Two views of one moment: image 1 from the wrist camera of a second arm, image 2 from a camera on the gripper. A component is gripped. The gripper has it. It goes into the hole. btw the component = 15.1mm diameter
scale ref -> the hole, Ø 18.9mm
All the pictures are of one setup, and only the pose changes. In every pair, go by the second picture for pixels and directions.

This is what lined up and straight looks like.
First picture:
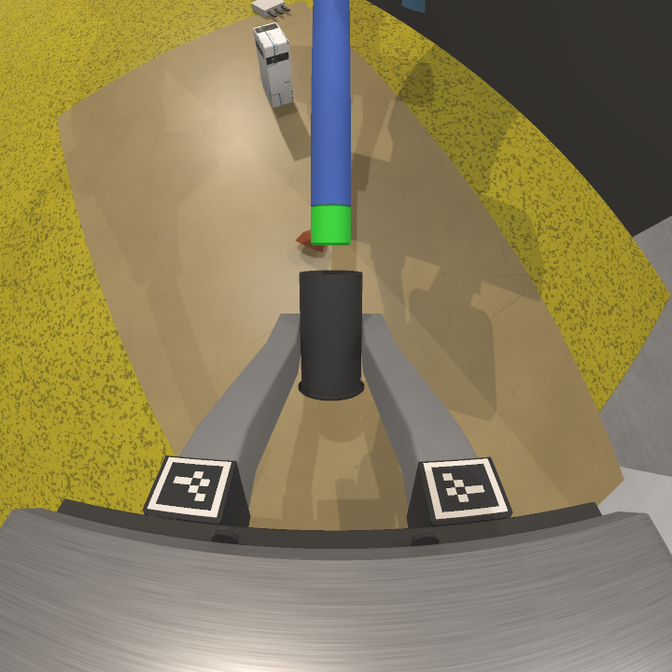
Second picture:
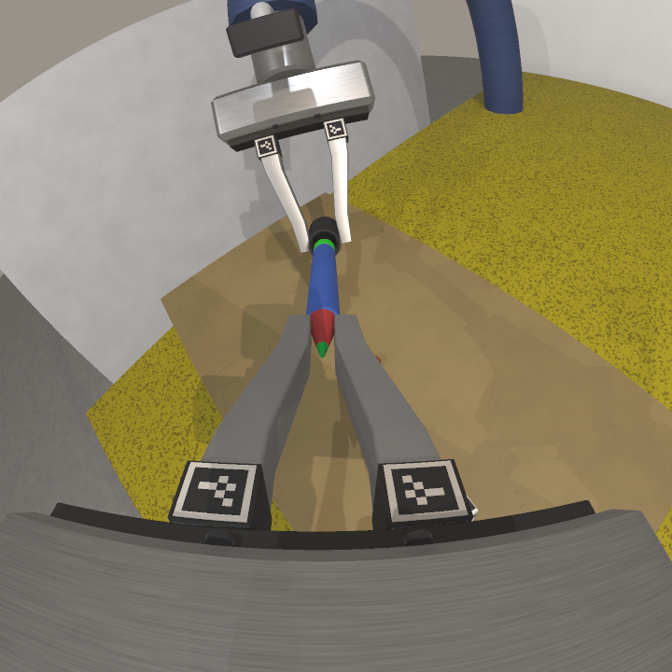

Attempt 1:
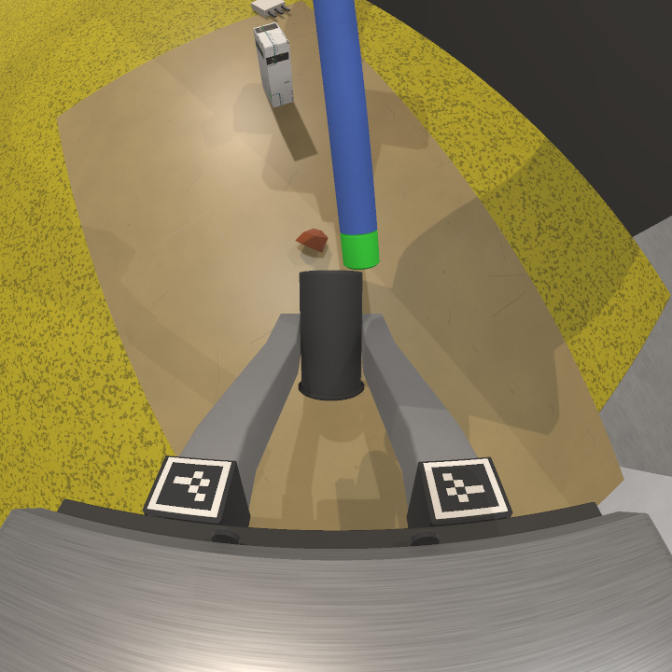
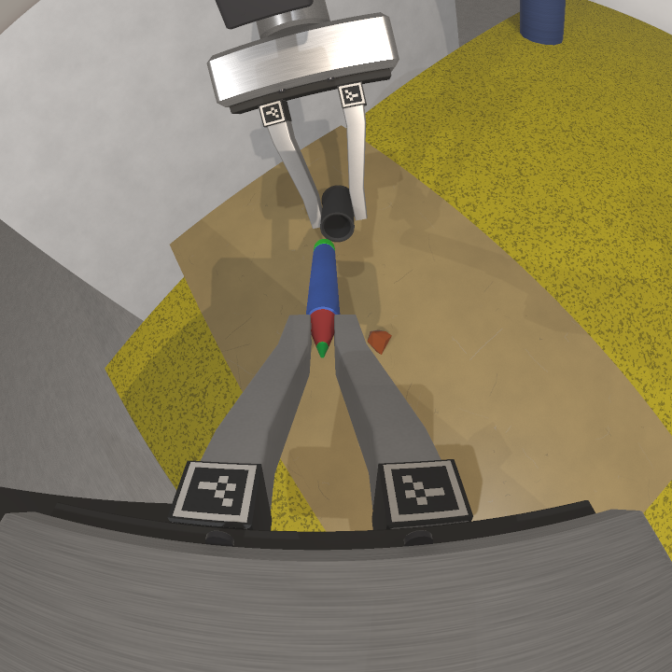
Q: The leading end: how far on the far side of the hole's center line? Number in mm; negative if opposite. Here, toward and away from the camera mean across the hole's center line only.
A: 16.6
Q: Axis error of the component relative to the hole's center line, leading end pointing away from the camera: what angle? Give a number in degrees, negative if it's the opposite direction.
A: 16.9
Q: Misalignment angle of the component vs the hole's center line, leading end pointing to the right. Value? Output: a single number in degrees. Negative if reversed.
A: -1.4
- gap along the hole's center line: 2.3 mm

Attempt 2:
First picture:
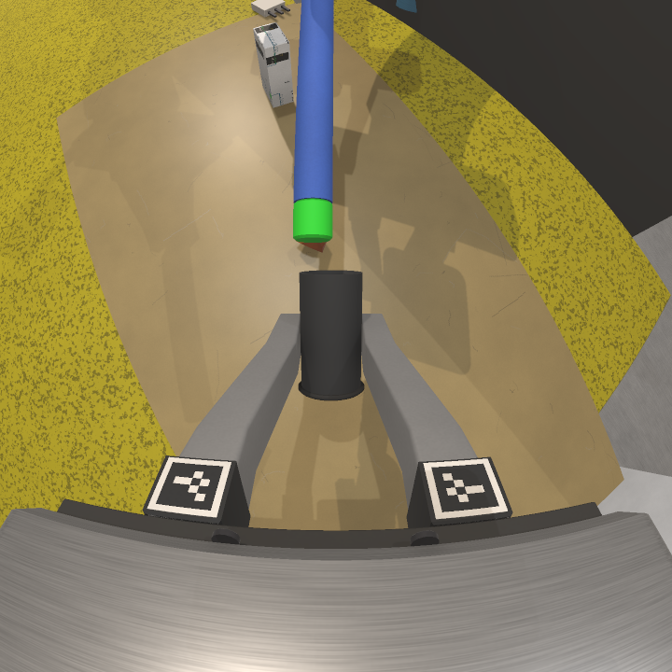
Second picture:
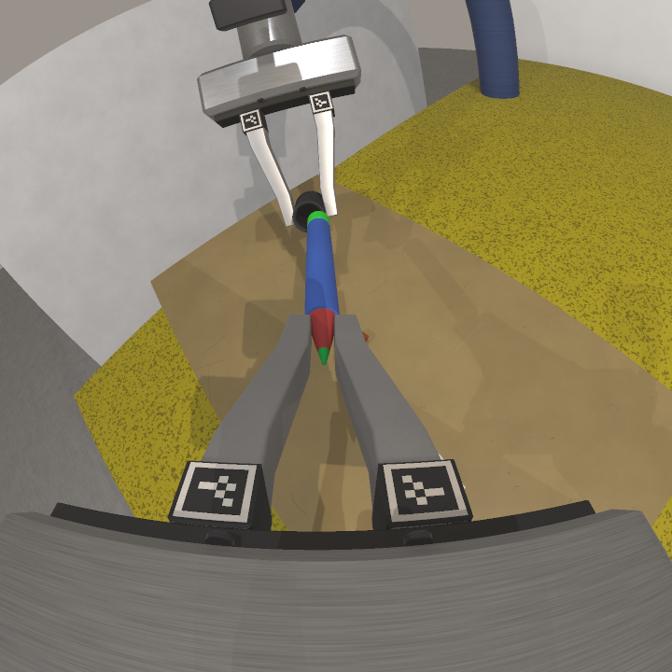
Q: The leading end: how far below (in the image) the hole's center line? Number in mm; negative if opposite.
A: 0.3
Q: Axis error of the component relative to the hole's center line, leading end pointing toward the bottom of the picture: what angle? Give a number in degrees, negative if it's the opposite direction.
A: -8.4
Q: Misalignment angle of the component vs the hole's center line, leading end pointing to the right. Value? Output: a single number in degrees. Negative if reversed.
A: -1.8
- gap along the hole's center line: 12.2 mm
